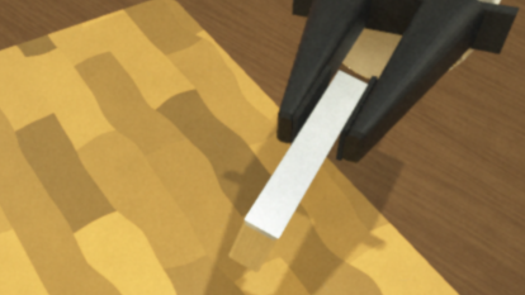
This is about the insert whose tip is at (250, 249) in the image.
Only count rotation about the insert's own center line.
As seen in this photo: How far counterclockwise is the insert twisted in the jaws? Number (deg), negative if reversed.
-16

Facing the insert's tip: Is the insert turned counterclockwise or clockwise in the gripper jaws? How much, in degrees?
clockwise, 16°

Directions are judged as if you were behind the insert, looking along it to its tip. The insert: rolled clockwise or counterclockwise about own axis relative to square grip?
counterclockwise

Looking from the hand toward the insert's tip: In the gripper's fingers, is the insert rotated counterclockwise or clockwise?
counterclockwise
